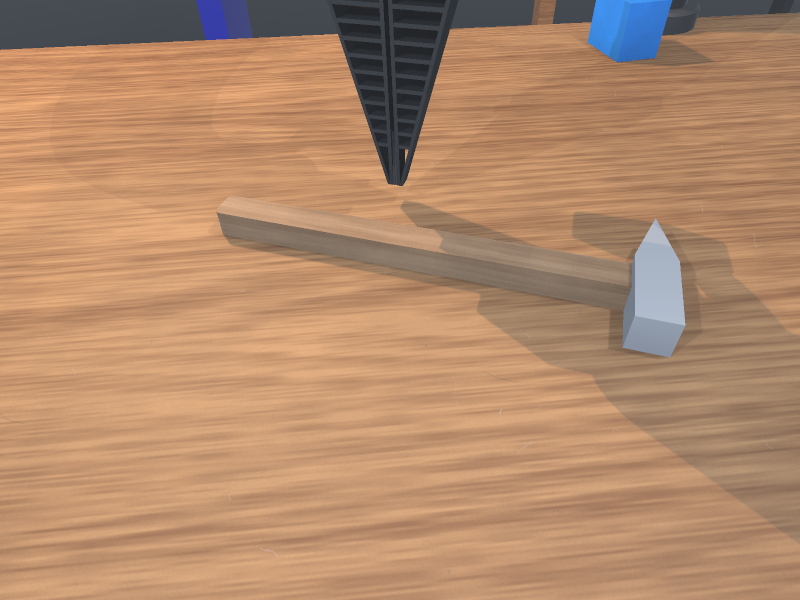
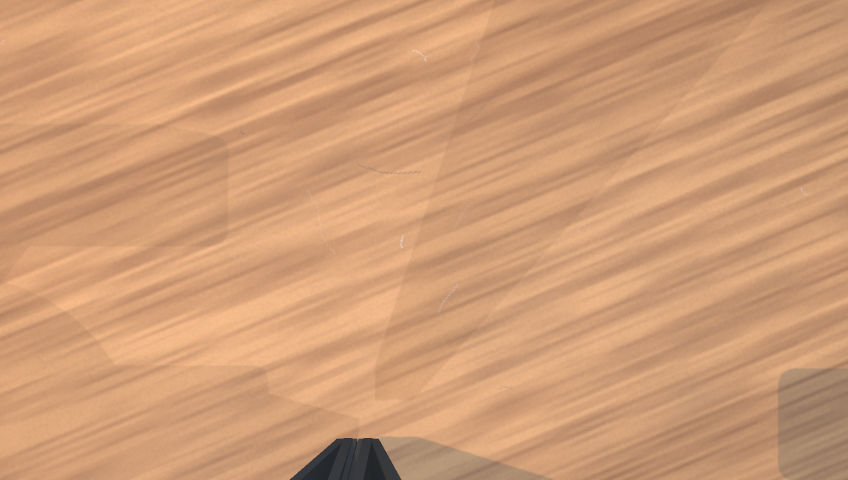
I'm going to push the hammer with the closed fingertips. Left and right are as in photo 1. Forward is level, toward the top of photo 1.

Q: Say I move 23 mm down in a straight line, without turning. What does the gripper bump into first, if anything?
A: The table
